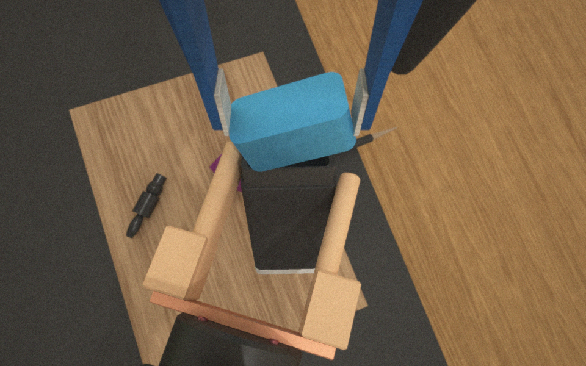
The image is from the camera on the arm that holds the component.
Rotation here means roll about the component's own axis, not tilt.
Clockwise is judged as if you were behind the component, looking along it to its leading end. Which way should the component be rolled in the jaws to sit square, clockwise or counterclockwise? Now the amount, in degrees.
6° clockwise
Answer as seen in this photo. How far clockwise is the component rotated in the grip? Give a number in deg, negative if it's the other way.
-6
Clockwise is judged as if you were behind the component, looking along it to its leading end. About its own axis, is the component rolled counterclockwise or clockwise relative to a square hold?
counterclockwise
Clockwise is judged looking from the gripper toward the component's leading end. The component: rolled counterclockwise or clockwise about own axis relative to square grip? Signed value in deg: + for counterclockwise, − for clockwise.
6
